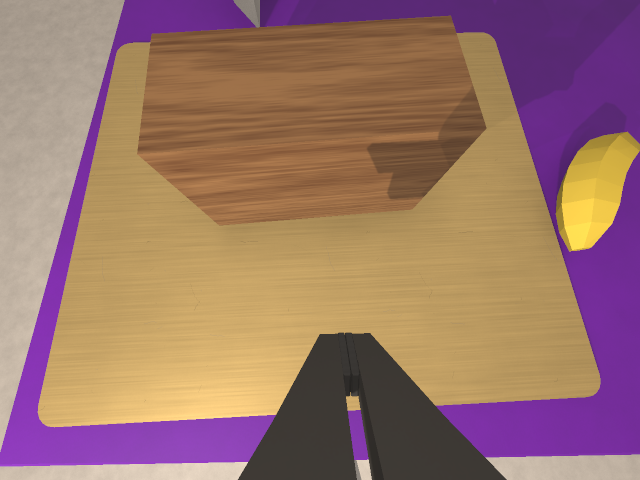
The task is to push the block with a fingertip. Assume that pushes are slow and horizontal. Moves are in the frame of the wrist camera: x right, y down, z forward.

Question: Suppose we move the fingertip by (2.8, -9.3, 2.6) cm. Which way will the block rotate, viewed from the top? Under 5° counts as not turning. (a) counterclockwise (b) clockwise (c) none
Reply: a
